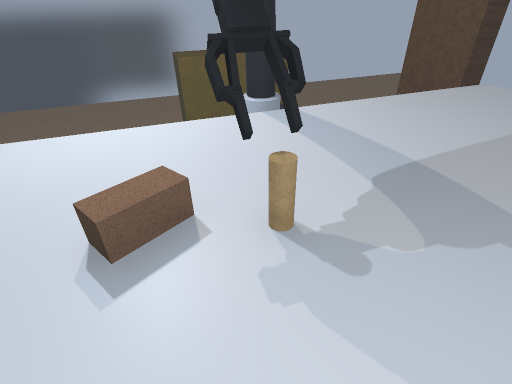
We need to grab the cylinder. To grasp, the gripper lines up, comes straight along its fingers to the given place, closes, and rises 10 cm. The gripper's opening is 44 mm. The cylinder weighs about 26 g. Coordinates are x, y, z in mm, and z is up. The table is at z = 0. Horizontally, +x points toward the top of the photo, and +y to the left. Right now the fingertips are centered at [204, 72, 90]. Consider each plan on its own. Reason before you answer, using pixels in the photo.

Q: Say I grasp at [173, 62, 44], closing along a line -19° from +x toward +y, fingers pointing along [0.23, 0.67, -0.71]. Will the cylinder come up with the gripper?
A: Open fingertips: [278, 200] and [289, 178]
Their height above the table: 44 mm
Way in: clear.
The fingers overlap it by 22 mm from their tips.
Width at the pads: 26 mm
Once gripped, the pads press on it head-on.
Weight: about 26 g
Center of mass: [281, 192]
The pads can hold that.
Answer: Yes

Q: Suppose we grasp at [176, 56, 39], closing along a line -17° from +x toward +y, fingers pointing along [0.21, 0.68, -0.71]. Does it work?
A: Open fingertips: [285, 202] and [294, 180]
Their height above the table: 39 mm
Way in: clear.
The fingers overlap it by 16 mm from their tips.
Width at the pads: 25 mm
Once gripped, the pads press on it about 15° from head-on.
Weight: about 26 g
Center of mass: [281, 192]
The pads can hold that.
Answer: Yes.

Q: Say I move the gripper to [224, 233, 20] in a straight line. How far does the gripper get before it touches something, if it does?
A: Path of the gripper's tip: [272, 132] to [134, 186]
Height above the table: 90 mm to 20 mm
After 94 mm, a finger hits the box at [170, 169].
Answer: About 94 mm

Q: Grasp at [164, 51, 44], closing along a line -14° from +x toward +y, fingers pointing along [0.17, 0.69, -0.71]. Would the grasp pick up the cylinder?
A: Open fingertips: [293, 206] and [299, 182]
Their height above the table: 44 mm
Way in: clear.
The fingers overlap it by 5 mm from their tips.
They only catch its edge, so the first finger pushes it aside.
Answer: No.

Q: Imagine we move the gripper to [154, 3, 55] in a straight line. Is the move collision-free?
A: Path of the gripper's tip: [272, 132] to [352, 188]
Height above the table: 90 mm to 55 mm
After 28 mm, a finger hits the cylinder at [273, 153].
Answer: No.

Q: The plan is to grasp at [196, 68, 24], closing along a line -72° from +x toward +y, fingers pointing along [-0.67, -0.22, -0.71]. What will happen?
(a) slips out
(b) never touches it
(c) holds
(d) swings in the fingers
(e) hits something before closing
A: Open fingertips: [257, 197] and [295, 189]
Their height above the table: 24 mm
Way in: clear.
Between the pads: nothing. They close 5 mm short of it.
Answer: b

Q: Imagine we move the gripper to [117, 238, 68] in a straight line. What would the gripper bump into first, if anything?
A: Path of the gripper's tip: [272, 132] to [65, 203]
Height above the table: 90 mm to 68 mm
Nothing is in the way.
Answer: Nothing

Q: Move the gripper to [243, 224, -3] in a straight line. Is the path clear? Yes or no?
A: Path of the gripper's tip: [272, 132] to [151, 193]
Height above the table: 90 mm to -3 mm
After 102 mm, a finger hits the box at [171, 172].
Answer: No
